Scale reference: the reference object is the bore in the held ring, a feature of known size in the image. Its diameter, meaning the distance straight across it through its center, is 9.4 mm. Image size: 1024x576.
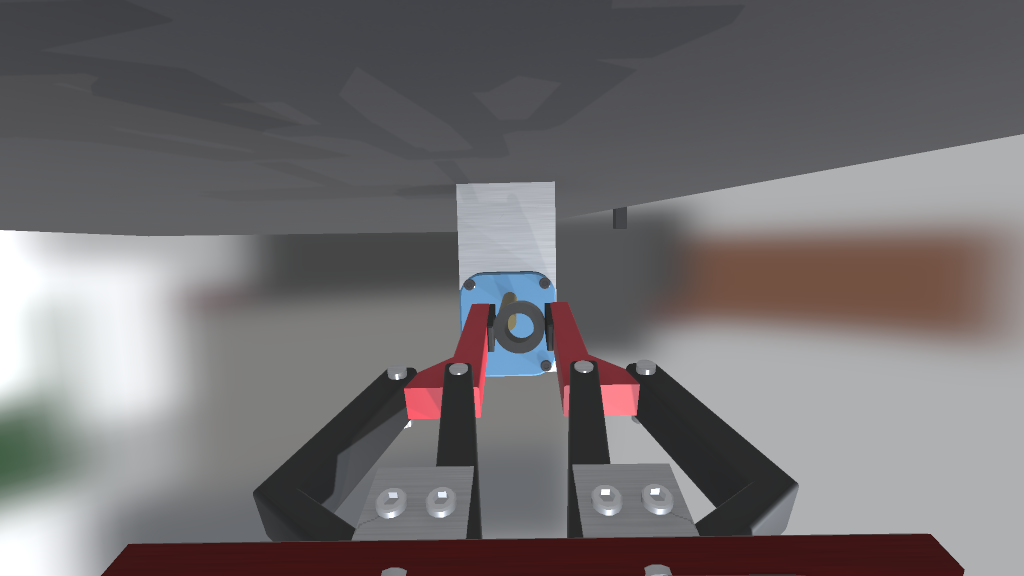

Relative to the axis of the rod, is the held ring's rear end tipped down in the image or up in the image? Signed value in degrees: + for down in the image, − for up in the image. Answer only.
-3
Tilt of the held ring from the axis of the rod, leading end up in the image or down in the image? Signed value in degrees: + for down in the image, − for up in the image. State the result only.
3
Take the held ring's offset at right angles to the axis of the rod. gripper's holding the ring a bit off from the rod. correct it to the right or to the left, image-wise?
to the left
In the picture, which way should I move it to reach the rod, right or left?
left
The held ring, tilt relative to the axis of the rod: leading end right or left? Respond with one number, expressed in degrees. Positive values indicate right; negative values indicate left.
5
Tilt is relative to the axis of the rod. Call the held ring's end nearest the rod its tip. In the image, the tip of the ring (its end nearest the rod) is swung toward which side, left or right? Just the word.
right
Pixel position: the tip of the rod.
(506, 321)
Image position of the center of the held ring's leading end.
(521, 324)
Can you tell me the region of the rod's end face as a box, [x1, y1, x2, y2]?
[496, 311, 516, 331]
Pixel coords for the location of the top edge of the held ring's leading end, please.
(521, 300)
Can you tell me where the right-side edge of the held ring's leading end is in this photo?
(545, 324)
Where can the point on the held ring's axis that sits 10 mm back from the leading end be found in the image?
(519, 327)
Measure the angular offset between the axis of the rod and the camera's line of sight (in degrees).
10°
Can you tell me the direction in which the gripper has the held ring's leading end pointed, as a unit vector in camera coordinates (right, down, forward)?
[0.10, -0.04, 0.99]
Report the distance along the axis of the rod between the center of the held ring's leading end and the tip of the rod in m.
Hard to tell when looking along the axis: roughly 0.0000 to 0.0080 m. A look from the side would settle it.
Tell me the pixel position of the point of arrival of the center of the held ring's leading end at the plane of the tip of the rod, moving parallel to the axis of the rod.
(521, 321)
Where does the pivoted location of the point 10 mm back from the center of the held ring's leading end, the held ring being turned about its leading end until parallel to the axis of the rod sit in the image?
(521, 329)
